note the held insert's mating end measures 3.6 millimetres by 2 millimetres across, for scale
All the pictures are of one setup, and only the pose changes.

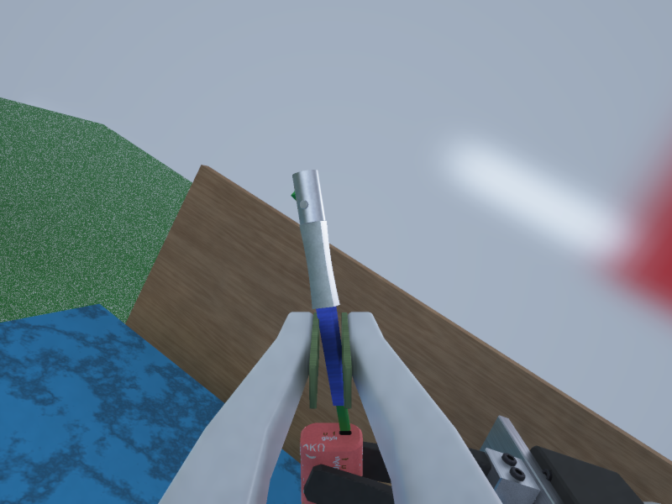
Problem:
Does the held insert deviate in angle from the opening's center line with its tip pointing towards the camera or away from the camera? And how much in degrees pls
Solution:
towards, 16°

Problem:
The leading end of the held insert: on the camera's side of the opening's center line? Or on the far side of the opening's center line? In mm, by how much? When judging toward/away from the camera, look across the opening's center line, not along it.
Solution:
0.0 mm

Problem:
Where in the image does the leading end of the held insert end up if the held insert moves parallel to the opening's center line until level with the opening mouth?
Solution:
[345, 432]

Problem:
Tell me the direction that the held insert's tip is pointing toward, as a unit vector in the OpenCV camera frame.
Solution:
[0.16, 0.99, -0.03]

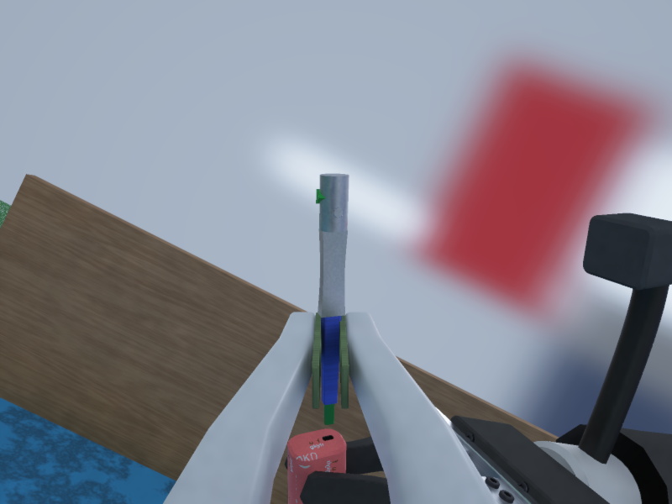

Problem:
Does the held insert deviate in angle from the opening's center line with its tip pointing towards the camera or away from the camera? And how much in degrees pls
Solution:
0°

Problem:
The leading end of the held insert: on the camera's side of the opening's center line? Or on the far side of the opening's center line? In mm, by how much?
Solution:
camera's side, 3.3 mm

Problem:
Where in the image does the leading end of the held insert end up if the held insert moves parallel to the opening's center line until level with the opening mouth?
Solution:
[328, 443]

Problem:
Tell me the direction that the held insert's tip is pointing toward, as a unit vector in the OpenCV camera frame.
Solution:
[-0.02, 0.97, 0.26]

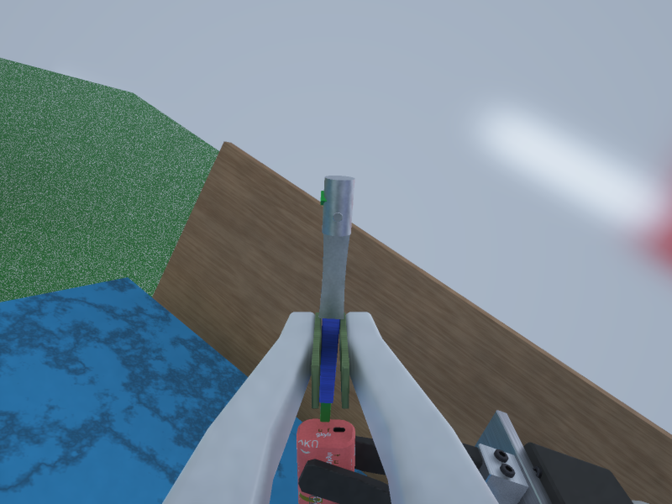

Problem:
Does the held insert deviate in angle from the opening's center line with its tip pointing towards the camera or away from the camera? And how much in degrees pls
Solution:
0°

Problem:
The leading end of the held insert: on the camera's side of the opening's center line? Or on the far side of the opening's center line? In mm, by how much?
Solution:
far side, 2.5 mm

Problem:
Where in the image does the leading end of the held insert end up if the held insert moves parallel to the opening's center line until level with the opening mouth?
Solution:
[324, 425]

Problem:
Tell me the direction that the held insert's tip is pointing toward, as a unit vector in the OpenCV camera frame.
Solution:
[-0.05, 0.95, 0.32]

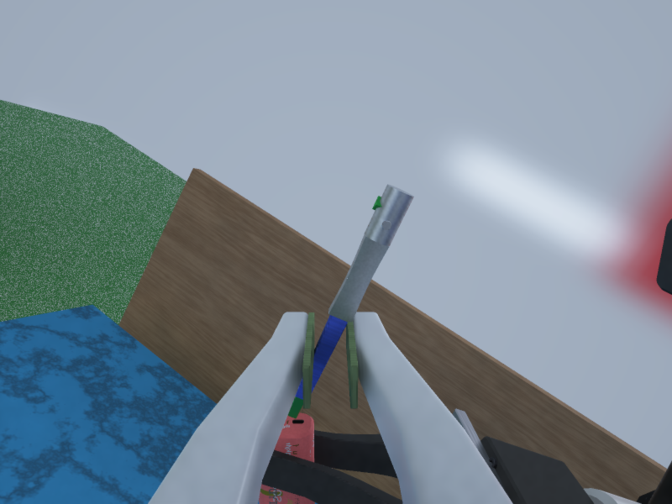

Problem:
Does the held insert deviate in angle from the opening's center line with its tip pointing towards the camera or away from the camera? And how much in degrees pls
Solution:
away, 3°

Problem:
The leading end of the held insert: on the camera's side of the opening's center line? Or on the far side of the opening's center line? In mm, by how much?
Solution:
camera's side, 2.8 mm

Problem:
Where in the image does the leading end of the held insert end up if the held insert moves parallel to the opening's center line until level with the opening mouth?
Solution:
[292, 426]

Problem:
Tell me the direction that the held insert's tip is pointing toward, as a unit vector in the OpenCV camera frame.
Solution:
[-0.40, 0.88, 0.25]

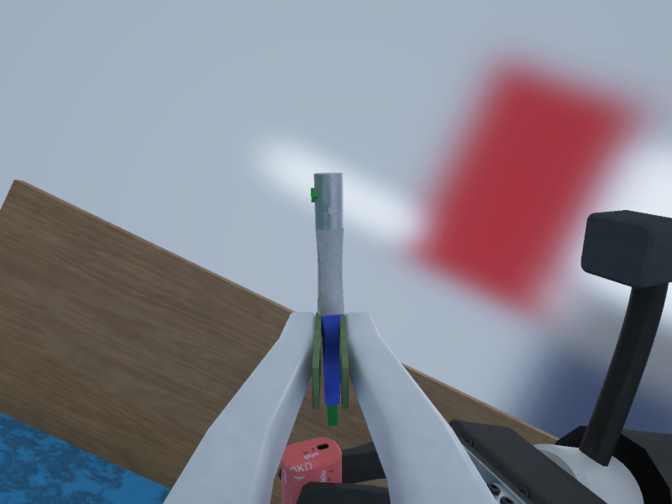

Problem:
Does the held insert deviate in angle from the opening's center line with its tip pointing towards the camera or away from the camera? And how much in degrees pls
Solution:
towards, 2°

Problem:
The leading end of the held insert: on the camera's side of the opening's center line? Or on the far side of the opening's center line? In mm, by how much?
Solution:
far side, 1.3 mm

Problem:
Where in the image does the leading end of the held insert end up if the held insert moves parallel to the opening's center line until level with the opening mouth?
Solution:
[332, 444]

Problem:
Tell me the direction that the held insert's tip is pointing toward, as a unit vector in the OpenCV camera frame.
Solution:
[0.02, 0.98, 0.22]

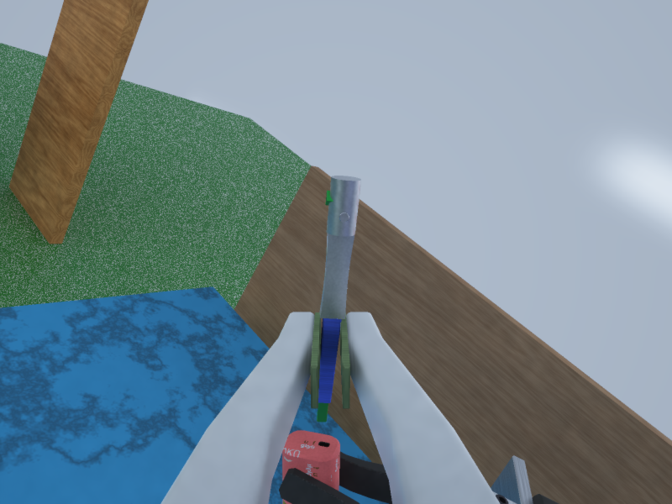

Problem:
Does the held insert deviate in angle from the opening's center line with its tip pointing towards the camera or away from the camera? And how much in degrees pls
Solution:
away, 3°

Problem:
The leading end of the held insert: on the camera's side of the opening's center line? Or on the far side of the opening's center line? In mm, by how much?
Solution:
camera's side, 1.1 mm

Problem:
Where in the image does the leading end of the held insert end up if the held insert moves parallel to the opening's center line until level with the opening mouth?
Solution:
[321, 446]

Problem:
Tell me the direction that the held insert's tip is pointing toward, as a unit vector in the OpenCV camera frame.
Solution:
[-0.09, 0.95, 0.31]

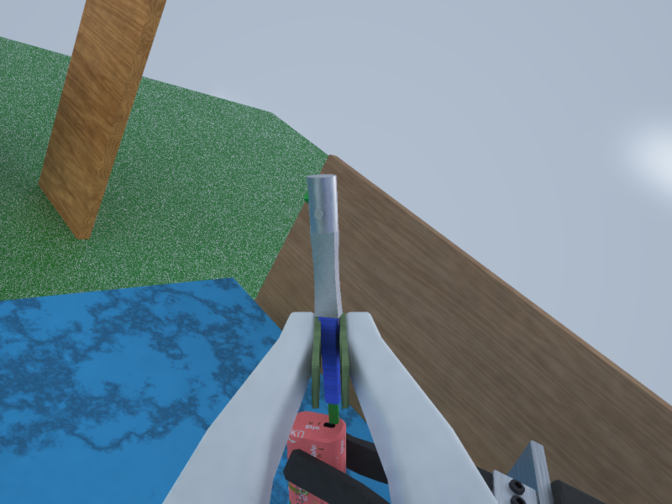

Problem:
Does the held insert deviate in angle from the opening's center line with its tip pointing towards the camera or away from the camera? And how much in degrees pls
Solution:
0°

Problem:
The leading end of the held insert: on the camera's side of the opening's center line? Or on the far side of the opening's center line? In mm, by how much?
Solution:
far side, 0.8 mm

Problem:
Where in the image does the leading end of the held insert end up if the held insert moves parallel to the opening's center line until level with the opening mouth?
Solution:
[334, 423]

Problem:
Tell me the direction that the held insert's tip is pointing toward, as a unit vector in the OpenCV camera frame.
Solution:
[0.05, 0.96, 0.28]

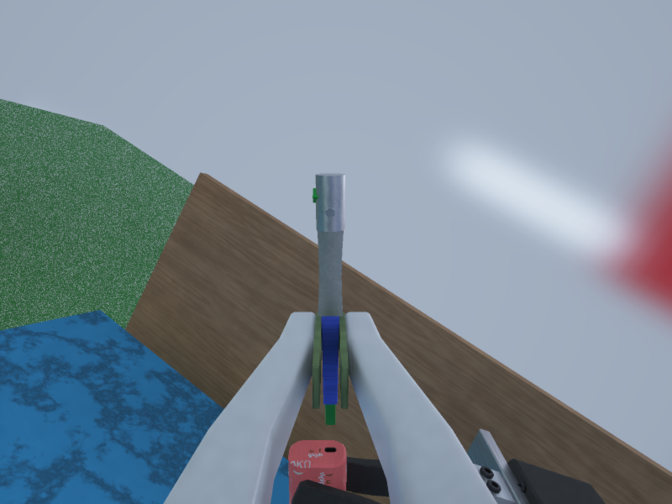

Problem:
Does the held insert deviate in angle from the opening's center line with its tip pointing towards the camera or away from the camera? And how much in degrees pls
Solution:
0°

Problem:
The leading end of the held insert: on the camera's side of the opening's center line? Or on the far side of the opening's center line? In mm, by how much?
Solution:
0.0 mm

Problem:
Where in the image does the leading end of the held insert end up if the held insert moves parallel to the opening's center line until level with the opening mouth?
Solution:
[330, 449]

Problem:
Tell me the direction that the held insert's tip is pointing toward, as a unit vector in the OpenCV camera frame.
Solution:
[0.00, 0.97, 0.25]
